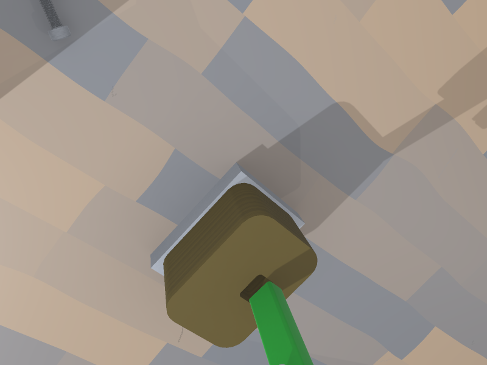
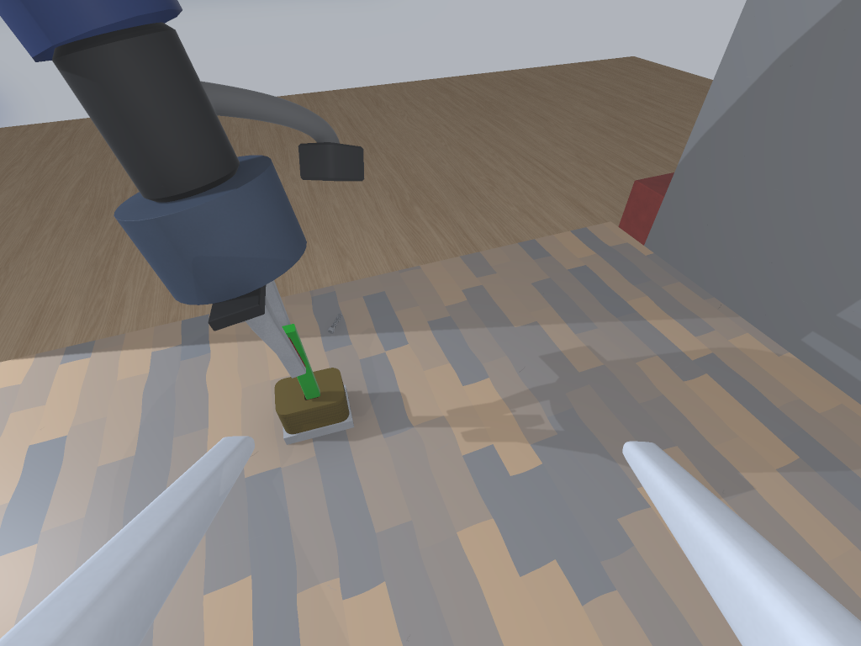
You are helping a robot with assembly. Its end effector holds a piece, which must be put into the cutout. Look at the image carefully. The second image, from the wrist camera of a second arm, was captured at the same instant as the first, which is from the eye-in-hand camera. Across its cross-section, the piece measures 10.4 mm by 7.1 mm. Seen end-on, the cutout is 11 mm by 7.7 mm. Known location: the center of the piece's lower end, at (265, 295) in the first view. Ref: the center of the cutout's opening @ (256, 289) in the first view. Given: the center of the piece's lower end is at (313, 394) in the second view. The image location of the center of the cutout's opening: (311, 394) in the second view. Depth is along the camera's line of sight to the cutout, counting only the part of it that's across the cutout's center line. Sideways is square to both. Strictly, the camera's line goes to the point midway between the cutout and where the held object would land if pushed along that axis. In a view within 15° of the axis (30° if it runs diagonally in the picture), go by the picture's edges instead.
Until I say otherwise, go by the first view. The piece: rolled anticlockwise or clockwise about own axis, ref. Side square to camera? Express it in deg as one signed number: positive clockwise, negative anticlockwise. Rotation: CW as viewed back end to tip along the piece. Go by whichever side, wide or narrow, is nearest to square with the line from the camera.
-29

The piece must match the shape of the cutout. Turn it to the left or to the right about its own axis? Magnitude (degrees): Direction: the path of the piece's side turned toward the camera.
0°

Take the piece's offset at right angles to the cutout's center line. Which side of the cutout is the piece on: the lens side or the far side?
the far side

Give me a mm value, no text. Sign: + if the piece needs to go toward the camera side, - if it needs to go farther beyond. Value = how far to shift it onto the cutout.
1.2

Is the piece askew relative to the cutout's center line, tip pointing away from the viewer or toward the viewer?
toward

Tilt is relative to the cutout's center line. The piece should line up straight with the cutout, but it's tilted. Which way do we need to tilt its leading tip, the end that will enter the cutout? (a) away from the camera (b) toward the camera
a
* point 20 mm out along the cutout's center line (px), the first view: (272, 330)
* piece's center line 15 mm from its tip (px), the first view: (277, 327)
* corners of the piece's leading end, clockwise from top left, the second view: (305, 392), (319, 388), (320, 396), (306, 399)
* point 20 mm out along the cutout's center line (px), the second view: (305, 377)
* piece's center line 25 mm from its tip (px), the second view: (304, 373)
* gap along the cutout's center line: 2.9 mm
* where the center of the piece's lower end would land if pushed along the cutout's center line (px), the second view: (313, 396)
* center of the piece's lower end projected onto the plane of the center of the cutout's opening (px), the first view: (263, 289)
